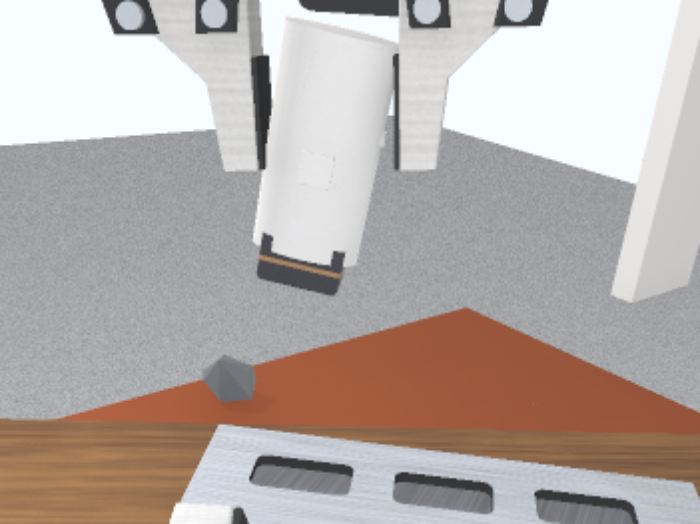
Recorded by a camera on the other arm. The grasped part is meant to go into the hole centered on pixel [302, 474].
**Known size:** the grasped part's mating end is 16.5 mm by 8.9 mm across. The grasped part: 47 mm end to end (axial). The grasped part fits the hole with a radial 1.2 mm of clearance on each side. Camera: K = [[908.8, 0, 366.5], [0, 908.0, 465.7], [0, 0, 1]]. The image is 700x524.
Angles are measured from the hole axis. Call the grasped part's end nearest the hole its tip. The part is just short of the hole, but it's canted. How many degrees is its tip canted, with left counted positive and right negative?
+7°
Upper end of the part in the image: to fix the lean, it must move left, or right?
left
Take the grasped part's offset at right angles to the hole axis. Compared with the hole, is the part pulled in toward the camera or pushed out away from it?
Pushed out
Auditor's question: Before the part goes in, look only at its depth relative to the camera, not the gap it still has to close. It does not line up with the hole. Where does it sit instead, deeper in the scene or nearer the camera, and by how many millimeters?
Deeper in the scene, 31.4 mm
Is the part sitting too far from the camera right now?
Yes
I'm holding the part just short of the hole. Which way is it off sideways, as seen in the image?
Left.
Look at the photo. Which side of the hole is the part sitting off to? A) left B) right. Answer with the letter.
A
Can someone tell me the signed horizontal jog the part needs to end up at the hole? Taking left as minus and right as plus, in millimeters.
+2.8 mm
